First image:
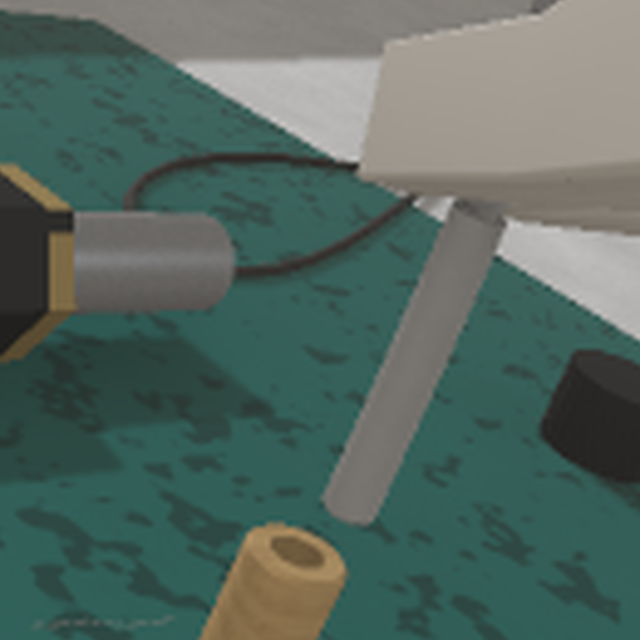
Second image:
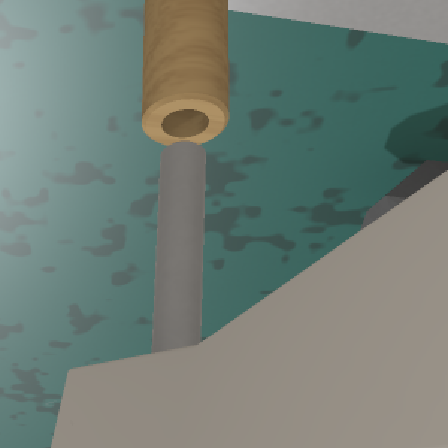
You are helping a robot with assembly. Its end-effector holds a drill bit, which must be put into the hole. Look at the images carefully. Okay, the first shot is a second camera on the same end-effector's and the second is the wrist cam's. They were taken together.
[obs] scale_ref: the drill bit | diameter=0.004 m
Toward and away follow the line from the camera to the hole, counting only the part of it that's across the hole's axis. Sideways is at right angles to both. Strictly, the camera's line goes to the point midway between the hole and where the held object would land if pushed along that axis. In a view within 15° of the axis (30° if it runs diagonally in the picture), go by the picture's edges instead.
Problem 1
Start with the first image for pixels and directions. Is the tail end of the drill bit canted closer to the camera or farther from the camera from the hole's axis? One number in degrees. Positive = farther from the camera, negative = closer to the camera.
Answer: +1

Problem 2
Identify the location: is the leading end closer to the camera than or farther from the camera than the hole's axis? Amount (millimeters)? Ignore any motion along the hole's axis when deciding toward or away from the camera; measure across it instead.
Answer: closer, 0.7 mm
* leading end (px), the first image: (346, 512)
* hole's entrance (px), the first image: (298, 552)
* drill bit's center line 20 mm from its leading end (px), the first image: (460, 259)
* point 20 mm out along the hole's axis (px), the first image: (406, 309)
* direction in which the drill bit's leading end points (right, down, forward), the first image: [-0.31, 0.91, 0.28]
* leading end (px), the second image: (183, 151)
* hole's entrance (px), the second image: (185, 123)
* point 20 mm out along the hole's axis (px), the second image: (183, 307)
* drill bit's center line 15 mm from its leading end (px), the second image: (178, 293)
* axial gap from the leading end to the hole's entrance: 4.8 mm
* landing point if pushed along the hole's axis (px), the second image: (183, 109)
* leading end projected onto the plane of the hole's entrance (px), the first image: (320, 567)
